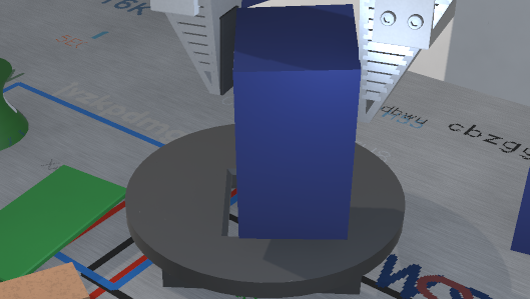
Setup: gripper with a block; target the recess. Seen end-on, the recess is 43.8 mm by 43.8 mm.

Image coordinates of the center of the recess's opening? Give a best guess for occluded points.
(283, 201)
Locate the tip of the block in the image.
(291, 202)
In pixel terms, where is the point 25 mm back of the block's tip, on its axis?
(292, 153)
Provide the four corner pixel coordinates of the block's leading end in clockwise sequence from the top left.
(241, 169), (341, 169), (347, 239), (238, 238)
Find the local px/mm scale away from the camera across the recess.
1.4
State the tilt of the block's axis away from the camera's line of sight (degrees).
47
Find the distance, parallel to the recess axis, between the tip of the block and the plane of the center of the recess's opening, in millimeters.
8 mm
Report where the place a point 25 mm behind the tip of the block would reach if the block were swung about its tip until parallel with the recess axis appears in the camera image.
(294, 148)
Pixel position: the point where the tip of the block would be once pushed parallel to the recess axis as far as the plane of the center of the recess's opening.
(290, 219)
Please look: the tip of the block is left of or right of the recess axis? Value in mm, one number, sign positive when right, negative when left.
+3
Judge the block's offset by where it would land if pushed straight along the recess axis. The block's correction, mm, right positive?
-3 mm
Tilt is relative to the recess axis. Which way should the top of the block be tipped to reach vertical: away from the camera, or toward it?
away
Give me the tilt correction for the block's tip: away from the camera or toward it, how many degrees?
Toward the camera, 7°
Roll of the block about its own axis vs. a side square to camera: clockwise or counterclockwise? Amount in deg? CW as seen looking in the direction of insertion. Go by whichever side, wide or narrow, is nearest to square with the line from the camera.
2° counterclockwise
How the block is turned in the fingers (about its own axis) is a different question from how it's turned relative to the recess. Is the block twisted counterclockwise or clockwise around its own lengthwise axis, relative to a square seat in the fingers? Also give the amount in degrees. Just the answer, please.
23° counterclockwise
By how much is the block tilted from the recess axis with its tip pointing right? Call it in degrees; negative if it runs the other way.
+1
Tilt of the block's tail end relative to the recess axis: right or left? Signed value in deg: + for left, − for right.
+1
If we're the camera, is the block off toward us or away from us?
toward us
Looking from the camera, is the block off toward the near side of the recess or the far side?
Near side
